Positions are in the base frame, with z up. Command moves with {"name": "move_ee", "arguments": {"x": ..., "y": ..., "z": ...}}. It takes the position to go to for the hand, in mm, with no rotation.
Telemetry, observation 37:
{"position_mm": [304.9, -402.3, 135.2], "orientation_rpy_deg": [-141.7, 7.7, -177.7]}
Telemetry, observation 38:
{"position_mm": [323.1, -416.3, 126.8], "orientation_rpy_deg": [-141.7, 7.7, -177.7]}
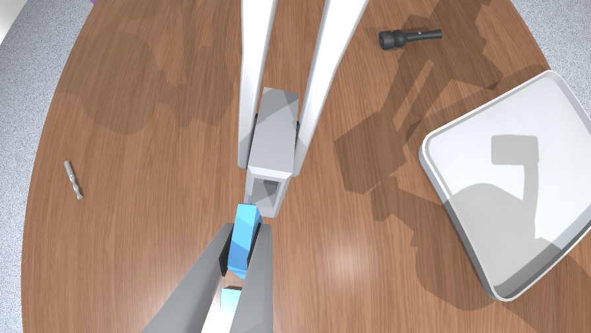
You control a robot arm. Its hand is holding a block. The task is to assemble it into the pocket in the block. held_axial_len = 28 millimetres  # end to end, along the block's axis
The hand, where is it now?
[323.1, -416.3, 126.8]
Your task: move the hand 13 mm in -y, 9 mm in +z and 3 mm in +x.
{"name": "move_ee", "arguments": {"x": 326.1, "y": -429.3, "z": 135.8}}
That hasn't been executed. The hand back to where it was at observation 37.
{"name": "move_ee", "arguments": {"x": 304.9, "y": -402.3, "z": 135.2}}
